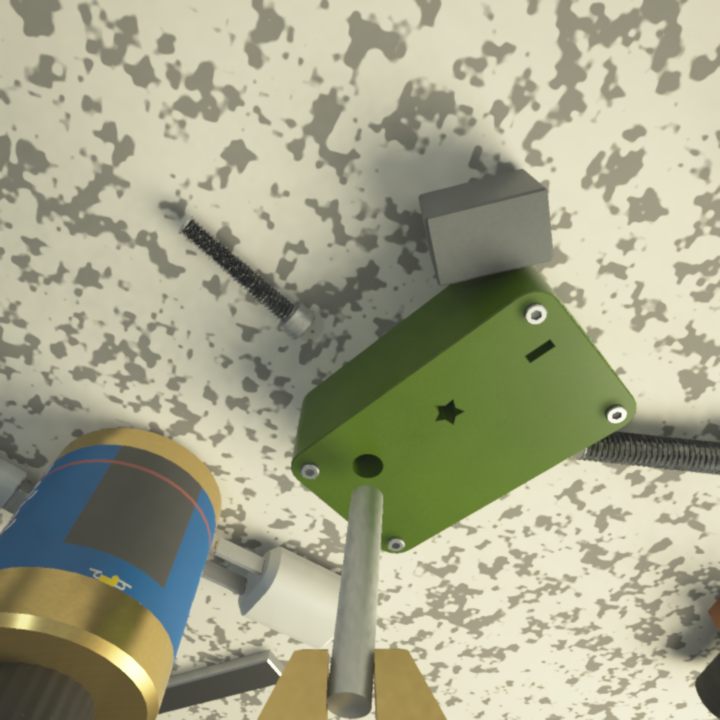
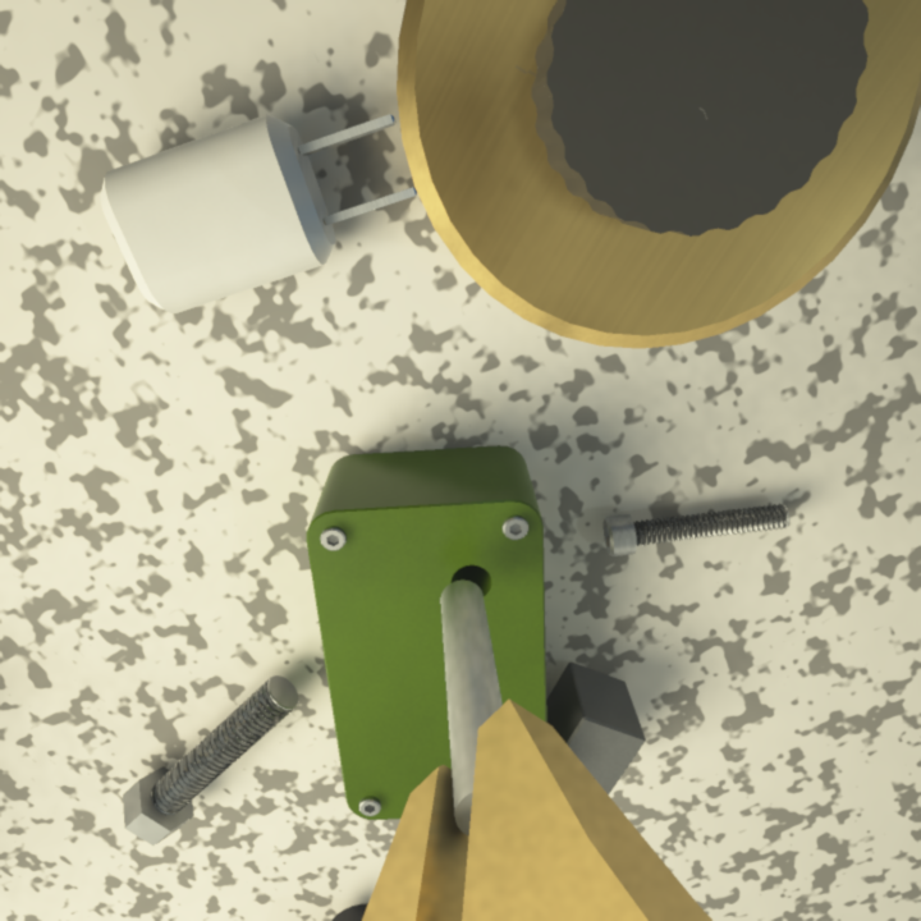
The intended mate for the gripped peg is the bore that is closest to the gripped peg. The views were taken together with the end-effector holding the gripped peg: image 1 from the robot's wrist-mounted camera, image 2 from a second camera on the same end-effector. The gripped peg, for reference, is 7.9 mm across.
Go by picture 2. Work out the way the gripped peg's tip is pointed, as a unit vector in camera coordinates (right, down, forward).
[-0.05, -0.33, 0.94]

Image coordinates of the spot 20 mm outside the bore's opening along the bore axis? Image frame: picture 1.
(367, 523)

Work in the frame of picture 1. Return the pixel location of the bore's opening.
(367, 466)

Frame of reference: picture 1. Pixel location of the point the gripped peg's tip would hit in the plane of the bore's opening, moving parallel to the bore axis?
(367, 474)

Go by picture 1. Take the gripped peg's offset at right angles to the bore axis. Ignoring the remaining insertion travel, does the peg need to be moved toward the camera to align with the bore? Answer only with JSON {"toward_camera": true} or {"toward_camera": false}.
{"toward_camera": true}

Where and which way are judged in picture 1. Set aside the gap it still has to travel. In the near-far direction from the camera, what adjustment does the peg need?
Move it nearer the camera.

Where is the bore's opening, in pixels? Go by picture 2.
(471, 582)

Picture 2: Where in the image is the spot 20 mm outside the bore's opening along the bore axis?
(475, 644)

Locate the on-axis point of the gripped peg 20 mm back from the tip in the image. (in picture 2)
(469, 663)

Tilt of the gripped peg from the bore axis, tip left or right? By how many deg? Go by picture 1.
3.3 degrees right

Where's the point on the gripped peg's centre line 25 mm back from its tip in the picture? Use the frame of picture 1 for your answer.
(359, 581)

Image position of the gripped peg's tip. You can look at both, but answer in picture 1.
(367, 497)

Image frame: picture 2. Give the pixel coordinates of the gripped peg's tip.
(462, 599)

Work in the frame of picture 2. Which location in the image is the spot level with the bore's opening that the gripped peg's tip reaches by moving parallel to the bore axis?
(460, 575)

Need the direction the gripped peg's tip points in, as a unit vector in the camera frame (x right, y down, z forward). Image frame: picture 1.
[0.09, -0.49, 0.87]

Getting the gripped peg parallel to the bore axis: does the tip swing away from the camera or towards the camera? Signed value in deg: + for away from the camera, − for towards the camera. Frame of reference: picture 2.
-2.4

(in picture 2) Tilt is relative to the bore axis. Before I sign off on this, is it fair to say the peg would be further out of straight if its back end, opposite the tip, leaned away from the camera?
No
